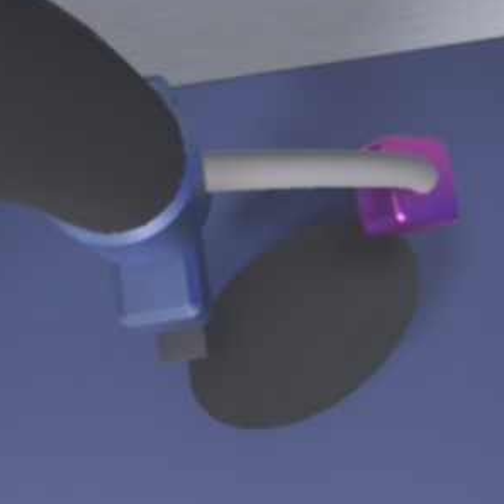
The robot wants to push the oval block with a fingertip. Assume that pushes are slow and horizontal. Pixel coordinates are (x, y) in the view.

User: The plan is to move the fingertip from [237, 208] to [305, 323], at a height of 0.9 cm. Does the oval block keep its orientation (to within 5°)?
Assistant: Yes.
